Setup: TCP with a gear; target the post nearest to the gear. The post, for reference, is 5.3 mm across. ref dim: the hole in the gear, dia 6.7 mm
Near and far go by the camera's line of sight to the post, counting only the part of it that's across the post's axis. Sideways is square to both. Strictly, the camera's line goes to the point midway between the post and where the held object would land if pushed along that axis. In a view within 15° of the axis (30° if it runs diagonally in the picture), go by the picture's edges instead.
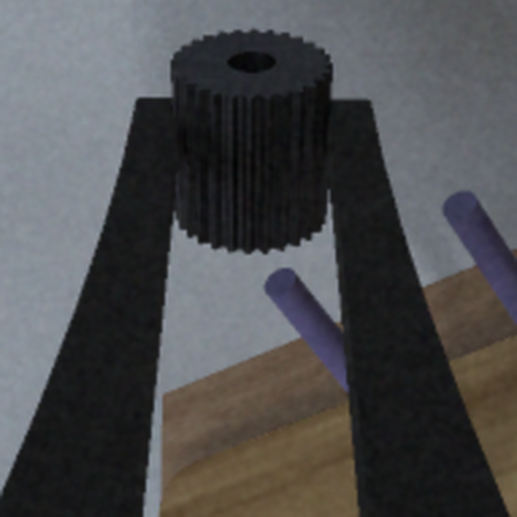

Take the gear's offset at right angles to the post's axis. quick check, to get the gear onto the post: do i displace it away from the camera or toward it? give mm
toward the camera, 2.5 mm
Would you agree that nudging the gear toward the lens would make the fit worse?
No
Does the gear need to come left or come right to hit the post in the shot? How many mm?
Left, 3.0 mm
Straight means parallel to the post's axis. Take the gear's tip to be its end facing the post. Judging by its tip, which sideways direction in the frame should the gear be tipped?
Right
